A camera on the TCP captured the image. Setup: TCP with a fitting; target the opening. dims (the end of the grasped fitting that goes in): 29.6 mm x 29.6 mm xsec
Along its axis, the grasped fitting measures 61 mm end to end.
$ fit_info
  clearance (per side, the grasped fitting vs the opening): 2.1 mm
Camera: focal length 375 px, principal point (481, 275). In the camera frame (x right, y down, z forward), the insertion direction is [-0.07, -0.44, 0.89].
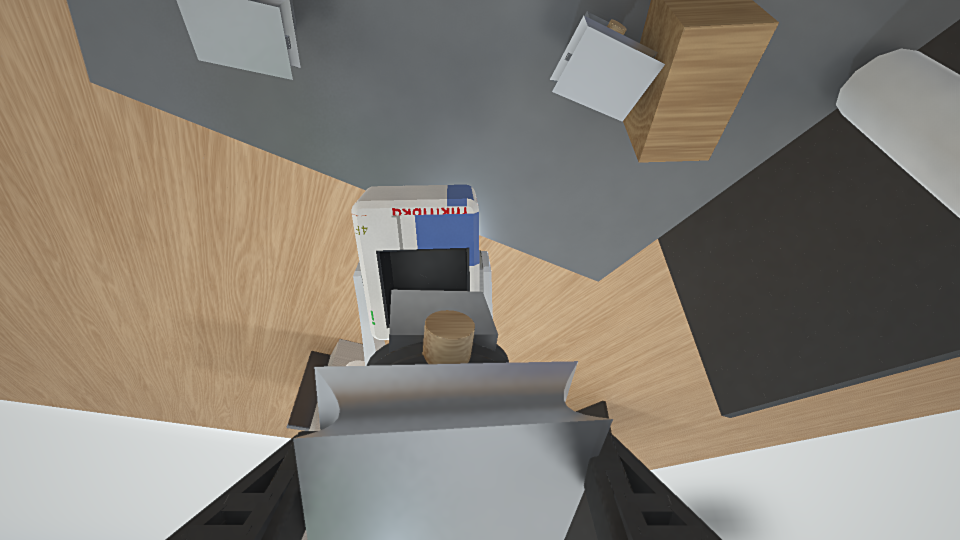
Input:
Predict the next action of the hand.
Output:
Swing the fitting's tail end 7° left, pivoting on its tip. Roll it 8° counterclockwise, as seen from its tail end. Shift the fitting 4.5 mm left. Then slide it straight in.
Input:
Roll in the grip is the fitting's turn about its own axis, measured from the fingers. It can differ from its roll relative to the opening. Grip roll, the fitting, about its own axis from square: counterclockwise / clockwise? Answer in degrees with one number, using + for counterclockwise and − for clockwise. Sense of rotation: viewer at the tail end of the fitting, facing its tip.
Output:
-8
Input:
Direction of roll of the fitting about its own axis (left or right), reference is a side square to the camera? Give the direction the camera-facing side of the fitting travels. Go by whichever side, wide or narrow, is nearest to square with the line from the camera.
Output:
Right
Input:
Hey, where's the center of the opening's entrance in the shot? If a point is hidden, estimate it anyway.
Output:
(426, 289)
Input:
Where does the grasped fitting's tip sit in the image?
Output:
(434, 325)
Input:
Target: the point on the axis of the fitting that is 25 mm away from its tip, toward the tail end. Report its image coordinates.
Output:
(441, 376)
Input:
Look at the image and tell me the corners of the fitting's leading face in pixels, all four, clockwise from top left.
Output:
(393, 289), (479, 291), (469, 356), (391, 358)
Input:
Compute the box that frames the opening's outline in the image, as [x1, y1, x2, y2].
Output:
[378, 250, 468, 326]
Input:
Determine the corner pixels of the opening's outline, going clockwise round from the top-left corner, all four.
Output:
(378, 252), (466, 250), (468, 322), (388, 326)
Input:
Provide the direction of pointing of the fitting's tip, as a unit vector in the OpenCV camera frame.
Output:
[-0.18, -0.47, 0.86]
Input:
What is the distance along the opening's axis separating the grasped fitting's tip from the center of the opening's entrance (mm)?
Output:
26.0
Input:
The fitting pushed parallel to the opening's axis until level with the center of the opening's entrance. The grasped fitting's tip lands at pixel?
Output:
(437, 289)
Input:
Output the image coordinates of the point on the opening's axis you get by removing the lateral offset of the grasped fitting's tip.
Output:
(421, 325)
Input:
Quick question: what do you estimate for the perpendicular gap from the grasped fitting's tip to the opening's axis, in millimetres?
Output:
4.5
